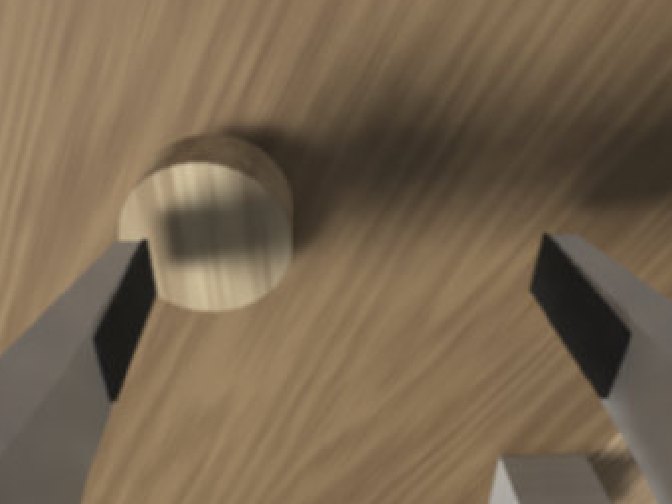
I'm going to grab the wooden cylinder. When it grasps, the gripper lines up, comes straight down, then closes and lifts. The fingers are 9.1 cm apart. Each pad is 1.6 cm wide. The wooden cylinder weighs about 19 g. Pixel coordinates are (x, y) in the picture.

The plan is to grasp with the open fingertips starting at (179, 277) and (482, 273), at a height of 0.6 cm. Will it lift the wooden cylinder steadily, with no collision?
No.
